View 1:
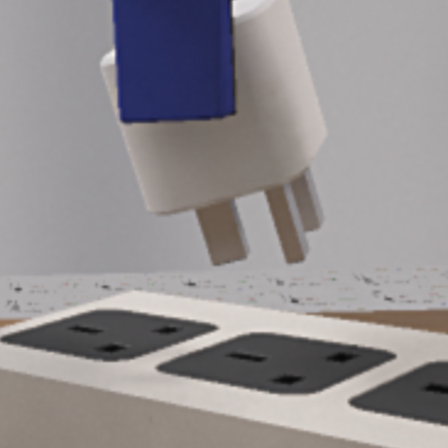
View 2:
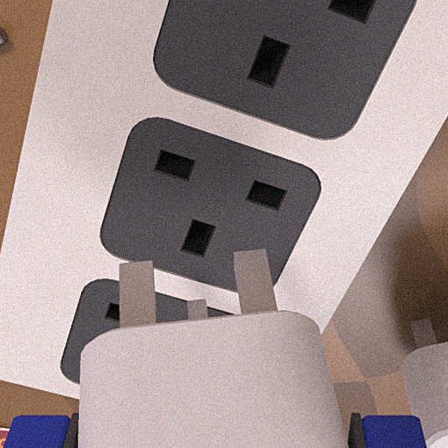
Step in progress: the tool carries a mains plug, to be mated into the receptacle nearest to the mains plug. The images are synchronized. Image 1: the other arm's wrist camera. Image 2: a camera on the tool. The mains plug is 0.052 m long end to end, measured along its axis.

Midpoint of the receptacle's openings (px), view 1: (276, 361)
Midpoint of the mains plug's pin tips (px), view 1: (264, 252)
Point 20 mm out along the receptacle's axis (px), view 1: (277, 271)
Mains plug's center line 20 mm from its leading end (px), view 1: (237, 166)
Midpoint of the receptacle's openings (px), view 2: (207, 214)
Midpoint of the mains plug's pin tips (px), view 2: (195, 288)
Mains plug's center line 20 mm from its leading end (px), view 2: (204, 375)
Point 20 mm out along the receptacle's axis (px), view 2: (202, 265)
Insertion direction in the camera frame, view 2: [0.00, -0.54, 0.84]
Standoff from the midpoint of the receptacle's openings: 24 mm
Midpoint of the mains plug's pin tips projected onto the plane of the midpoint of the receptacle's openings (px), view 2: (203, 225)
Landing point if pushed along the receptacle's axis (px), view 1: (263, 358)
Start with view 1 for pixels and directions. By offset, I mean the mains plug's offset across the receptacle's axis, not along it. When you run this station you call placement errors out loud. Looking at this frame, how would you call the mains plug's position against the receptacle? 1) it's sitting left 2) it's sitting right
1
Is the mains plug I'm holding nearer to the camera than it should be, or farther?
It's farther than it should be.
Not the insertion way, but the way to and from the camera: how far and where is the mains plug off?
2 mm too far from the camera
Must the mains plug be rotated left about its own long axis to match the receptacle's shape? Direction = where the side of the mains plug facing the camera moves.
Yes
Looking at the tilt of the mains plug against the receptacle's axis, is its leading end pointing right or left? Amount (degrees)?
17° right
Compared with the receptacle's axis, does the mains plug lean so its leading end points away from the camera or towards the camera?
Away
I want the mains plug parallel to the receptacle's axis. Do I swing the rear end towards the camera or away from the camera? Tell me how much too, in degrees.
6° away
